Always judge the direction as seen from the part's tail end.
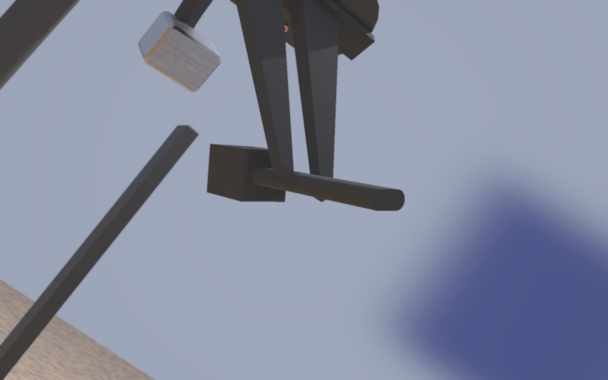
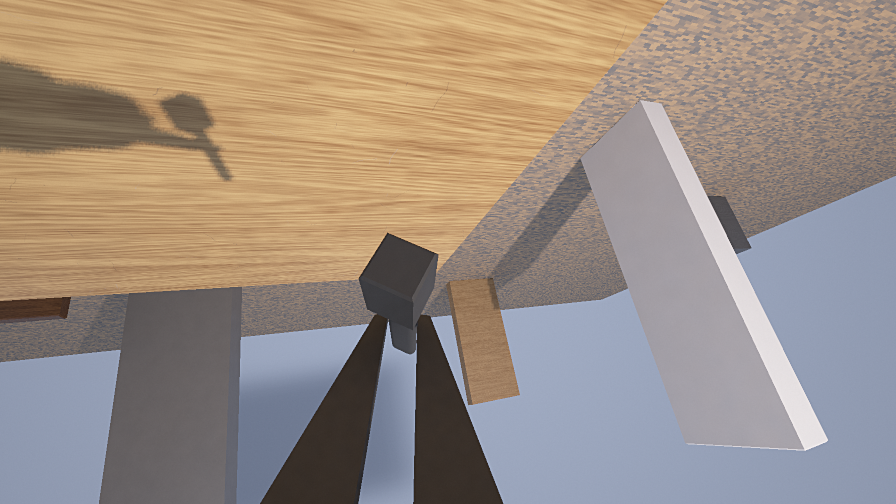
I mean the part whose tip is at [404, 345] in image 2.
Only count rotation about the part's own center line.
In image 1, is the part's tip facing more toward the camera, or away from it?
Toward
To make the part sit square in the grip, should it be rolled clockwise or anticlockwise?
Anticlockwise
